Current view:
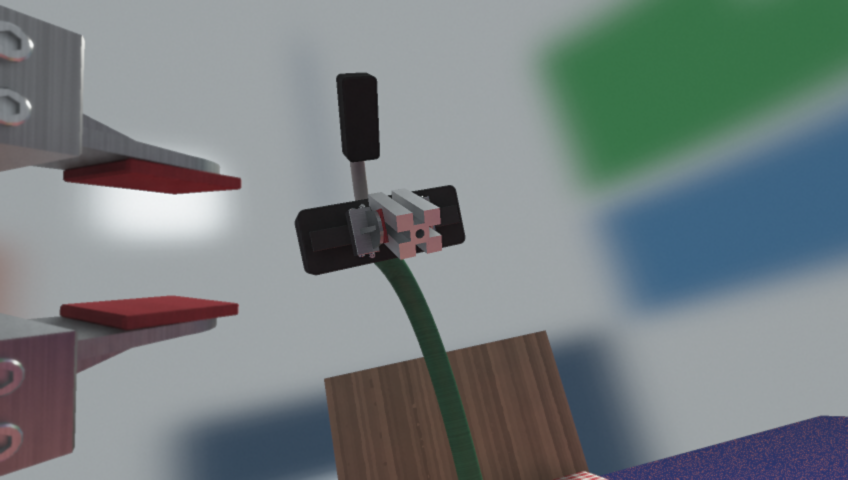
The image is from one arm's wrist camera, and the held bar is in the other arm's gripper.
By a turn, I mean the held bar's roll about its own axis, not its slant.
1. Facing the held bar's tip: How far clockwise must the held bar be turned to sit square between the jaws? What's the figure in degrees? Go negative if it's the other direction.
0

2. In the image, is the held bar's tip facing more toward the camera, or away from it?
Toward
